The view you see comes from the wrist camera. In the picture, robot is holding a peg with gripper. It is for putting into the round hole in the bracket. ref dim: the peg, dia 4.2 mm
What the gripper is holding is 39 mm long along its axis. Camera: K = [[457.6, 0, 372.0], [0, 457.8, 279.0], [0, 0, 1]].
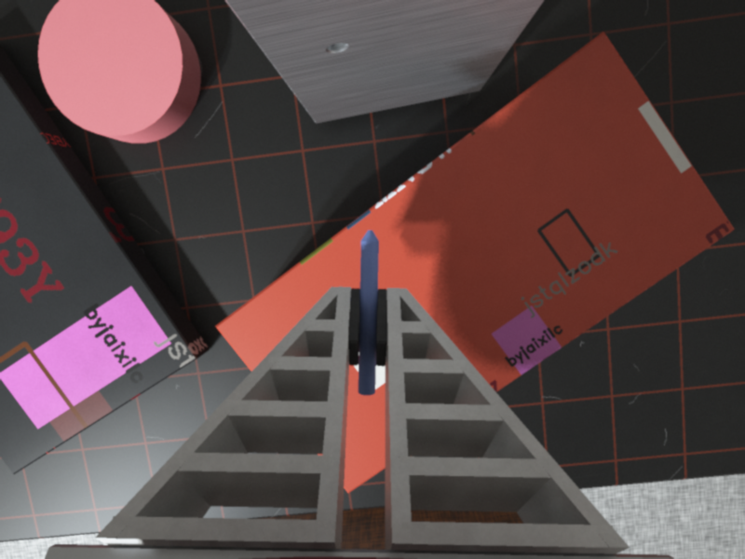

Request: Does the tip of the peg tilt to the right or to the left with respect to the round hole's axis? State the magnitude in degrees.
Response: 12 degrees right
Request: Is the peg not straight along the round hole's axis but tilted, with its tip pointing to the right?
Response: yes
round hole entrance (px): (337, 48)
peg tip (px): (370, 230)
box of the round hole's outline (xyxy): [327, 43, 346, 52]
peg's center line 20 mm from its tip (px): (368, 314)
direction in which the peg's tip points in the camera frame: [0.02, -0.99, -0.15]
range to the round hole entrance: 11.3 cm
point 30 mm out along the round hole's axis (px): (362, 184)
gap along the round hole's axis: 40.6 mm
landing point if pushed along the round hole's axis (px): (336, 48)
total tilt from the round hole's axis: 12 degrees
